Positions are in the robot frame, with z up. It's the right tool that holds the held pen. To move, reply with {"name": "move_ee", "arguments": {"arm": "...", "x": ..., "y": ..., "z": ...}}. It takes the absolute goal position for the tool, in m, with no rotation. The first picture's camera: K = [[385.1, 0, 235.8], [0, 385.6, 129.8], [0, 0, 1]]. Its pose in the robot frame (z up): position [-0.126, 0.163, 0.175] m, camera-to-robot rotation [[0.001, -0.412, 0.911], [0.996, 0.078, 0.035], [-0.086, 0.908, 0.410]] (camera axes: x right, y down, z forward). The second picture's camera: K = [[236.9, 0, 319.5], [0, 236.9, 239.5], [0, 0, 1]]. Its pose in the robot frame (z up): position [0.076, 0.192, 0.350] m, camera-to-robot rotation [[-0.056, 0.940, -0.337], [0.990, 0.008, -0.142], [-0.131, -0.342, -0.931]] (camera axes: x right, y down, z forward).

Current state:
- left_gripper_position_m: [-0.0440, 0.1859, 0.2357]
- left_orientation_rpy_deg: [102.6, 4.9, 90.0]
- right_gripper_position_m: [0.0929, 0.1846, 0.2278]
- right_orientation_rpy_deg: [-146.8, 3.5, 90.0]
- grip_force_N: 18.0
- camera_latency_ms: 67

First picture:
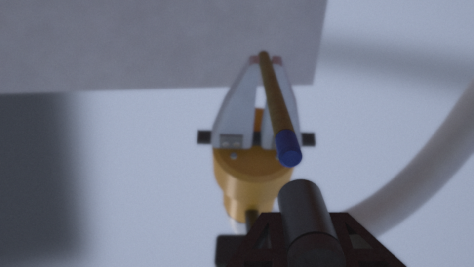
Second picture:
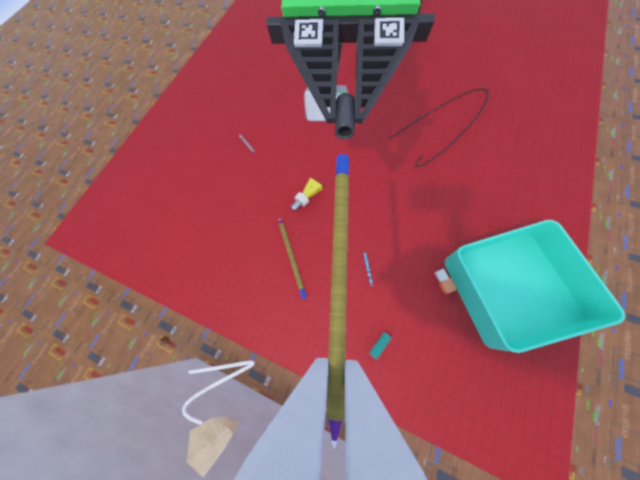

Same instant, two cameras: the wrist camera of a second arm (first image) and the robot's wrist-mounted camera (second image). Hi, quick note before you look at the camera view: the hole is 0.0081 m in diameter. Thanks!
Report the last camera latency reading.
67 ms
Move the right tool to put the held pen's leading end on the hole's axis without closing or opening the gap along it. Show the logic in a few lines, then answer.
Now at [0.0929, 0.1846, 0.2278]
Move by [0.0000, 0.0009, 0.0041]
x: 0.0929 + 0.0000 = 0.0929
y: 0.1846 + 0.0009 = 0.1855
z: 0.2278 + 0.0041 = 0.2319
Final answer: {"name": "move_ee", "arguments": {"arm": "right", "x": 0.0929, "y": 0.1855, "z": 0.2319}}
